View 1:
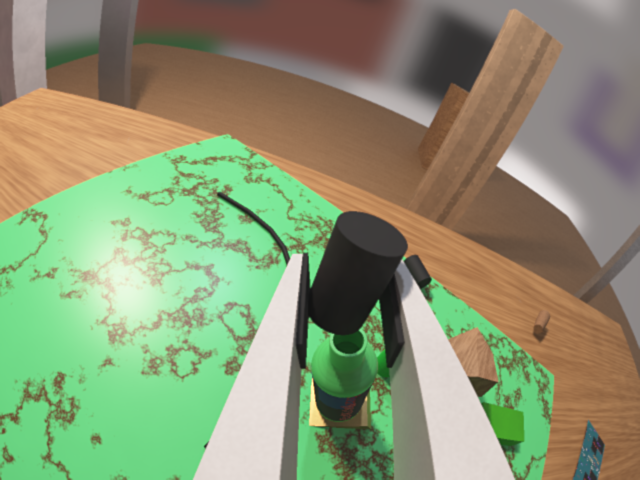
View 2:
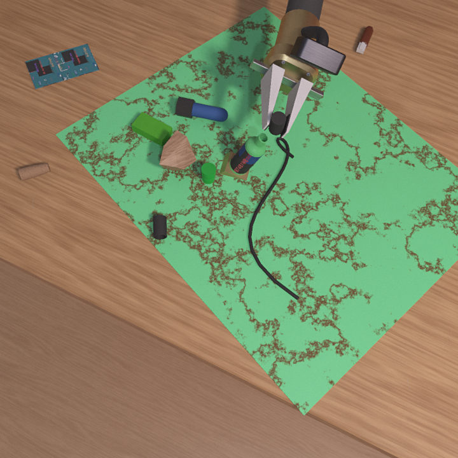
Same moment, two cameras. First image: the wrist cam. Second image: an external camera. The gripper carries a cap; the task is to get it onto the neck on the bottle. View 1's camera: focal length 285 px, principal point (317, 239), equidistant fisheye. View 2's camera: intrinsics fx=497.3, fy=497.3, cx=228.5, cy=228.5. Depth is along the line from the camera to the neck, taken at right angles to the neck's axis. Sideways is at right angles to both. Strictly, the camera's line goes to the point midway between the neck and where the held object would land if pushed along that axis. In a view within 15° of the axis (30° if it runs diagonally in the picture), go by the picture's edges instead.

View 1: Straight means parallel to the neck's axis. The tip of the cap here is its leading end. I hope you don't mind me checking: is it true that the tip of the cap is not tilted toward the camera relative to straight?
No

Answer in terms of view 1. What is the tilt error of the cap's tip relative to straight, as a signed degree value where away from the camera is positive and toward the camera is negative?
-11°

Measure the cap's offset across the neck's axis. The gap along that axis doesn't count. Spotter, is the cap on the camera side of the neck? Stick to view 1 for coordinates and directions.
Yes

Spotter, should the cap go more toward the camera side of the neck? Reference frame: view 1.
No

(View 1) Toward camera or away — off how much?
2.8 mm toward the camera.

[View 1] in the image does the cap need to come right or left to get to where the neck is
right

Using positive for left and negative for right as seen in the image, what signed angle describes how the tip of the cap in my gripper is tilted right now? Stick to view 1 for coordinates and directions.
16°

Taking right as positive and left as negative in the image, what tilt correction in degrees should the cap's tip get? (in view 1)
16°

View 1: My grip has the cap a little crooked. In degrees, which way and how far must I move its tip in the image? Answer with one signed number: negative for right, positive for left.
-16°
